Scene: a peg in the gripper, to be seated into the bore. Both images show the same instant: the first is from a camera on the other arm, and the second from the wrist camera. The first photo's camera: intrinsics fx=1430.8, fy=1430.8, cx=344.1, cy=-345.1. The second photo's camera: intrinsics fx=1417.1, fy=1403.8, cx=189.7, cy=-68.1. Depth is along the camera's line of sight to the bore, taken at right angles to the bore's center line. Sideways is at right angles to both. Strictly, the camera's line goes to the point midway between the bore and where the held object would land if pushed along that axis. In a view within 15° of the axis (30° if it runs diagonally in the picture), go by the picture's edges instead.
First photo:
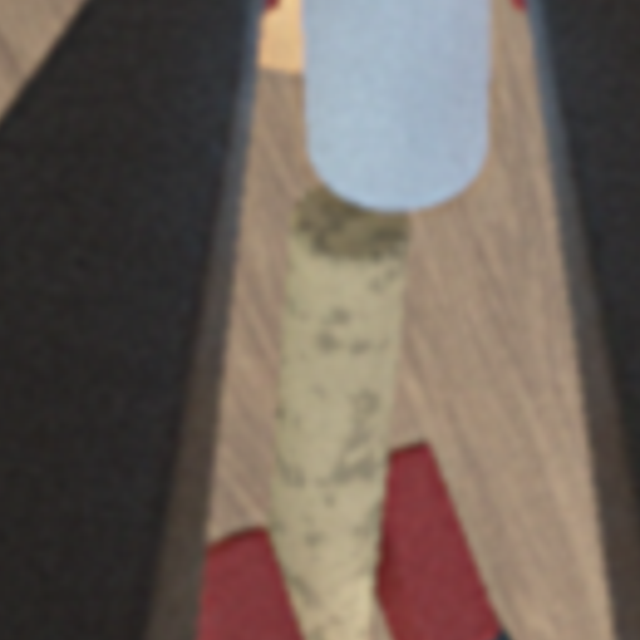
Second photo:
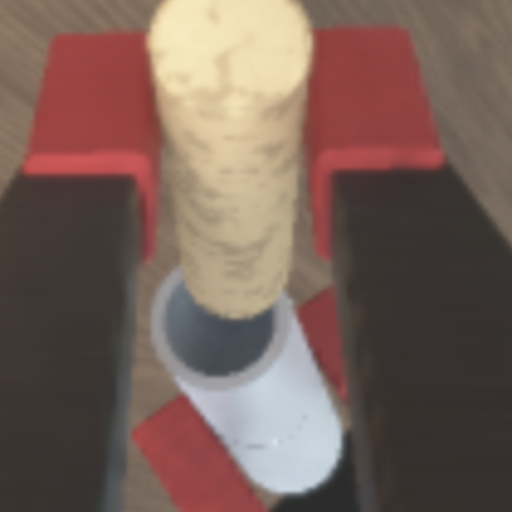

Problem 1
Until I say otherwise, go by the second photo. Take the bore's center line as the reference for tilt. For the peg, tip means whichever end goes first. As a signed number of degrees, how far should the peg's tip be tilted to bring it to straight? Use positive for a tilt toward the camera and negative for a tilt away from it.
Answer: +6°
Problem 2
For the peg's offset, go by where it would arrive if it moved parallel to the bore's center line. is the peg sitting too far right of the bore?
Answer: yes
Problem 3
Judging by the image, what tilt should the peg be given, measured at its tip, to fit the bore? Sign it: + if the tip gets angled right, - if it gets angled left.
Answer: 6°
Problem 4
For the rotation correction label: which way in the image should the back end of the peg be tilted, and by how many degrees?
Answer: Left, 6°
